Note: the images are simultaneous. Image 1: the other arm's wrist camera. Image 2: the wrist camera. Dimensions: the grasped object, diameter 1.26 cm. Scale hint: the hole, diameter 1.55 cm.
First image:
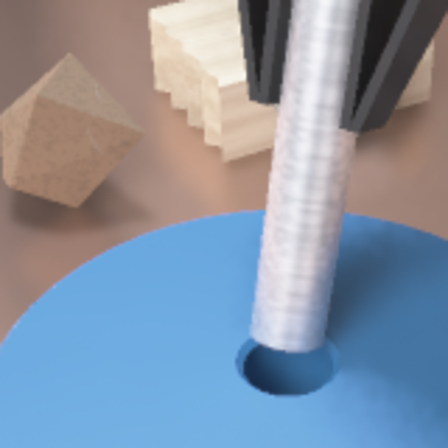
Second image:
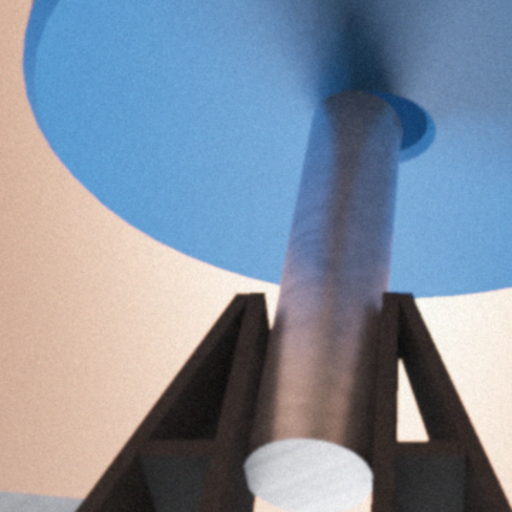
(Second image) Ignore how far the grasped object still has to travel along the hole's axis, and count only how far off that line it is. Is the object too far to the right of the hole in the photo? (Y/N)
N
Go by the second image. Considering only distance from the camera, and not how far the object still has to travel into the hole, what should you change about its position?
Move it farther from the camera
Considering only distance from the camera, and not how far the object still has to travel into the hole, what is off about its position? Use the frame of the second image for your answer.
It is too close to the camera
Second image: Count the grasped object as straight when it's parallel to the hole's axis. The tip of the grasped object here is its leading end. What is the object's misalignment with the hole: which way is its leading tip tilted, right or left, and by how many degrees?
Right, 3 degrees
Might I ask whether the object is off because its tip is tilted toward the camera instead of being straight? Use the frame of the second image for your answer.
No
